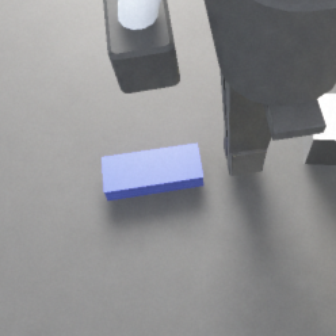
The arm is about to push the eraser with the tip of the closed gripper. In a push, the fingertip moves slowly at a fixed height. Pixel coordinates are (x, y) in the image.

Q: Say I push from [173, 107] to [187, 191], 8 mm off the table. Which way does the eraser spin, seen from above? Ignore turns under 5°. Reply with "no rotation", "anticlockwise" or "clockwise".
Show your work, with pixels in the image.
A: In the image, it goes mostly down.
The center of mass is at [153, 171].
The push's line passes right of the center of mass.
Pushing down, right of the center of mass, turns it clockwise.
Answer: clockwise
